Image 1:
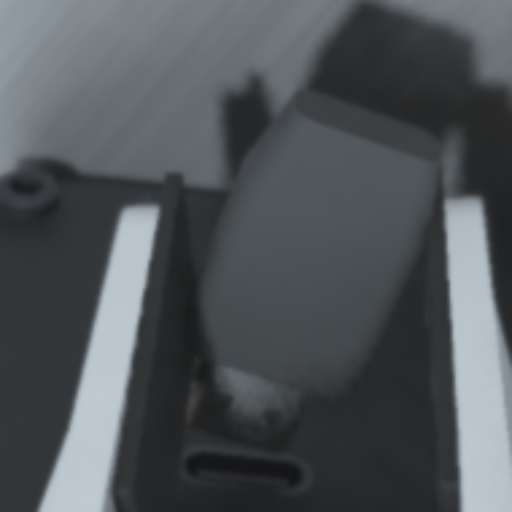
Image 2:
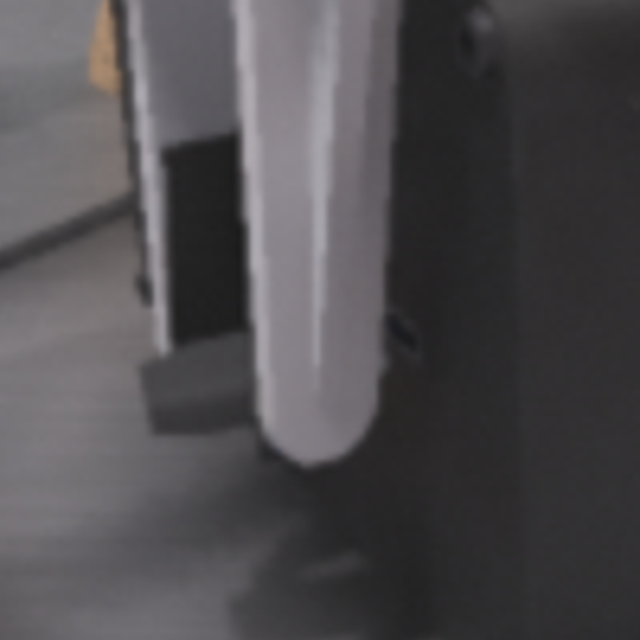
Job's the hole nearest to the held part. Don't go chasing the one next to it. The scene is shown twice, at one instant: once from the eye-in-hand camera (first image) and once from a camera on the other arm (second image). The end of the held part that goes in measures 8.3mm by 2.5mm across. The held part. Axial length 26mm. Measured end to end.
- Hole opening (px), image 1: (244, 470)
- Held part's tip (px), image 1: (232, 433)
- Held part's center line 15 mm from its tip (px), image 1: (307, 264)
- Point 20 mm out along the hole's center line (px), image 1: (276, 246)
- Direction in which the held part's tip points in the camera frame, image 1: [-0.37, 0.82, 0.44]
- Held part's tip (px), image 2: (382, 347)
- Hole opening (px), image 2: (402, 332)
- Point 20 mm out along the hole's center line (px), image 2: (231, 375)
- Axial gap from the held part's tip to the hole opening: 3 mm
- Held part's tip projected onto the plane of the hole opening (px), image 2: (407, 340)
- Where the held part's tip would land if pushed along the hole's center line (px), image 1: (228, 463)
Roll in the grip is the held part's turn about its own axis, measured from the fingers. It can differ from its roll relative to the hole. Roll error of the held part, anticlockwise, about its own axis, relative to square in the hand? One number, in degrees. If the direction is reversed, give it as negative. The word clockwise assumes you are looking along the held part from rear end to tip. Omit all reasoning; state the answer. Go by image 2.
+2
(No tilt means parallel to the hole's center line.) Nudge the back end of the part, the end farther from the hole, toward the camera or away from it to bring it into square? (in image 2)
Toward the camera
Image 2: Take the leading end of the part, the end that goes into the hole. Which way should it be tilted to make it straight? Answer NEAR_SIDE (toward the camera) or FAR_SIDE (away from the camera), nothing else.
FAR_SIDE
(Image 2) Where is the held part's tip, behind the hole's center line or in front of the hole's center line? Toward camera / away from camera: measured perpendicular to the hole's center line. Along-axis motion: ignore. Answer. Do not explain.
In front
